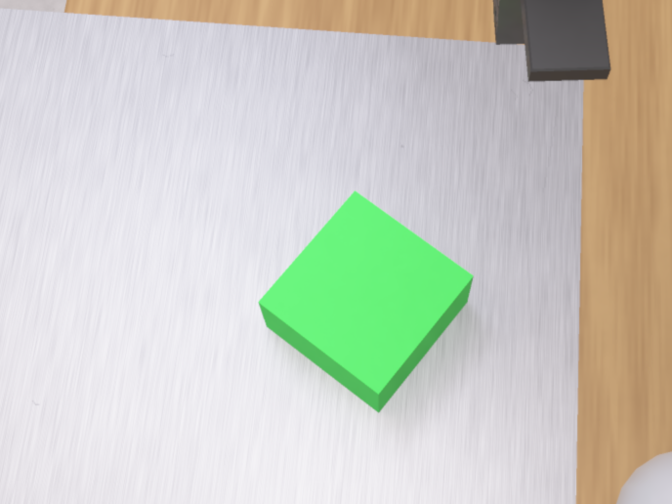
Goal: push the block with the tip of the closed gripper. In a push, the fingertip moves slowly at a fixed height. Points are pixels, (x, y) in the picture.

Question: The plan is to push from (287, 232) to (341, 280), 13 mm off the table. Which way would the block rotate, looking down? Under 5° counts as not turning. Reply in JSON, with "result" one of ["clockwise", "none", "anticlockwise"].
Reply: {"result": "none"}
